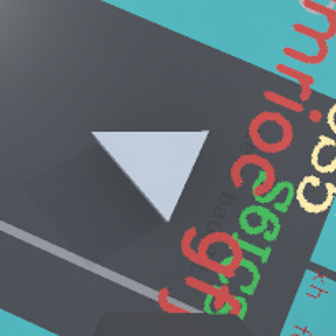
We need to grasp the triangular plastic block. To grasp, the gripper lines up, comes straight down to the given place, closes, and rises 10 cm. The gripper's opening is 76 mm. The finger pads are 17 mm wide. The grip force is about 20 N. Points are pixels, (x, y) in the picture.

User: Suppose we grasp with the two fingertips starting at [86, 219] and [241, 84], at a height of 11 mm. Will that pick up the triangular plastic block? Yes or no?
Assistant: Yes
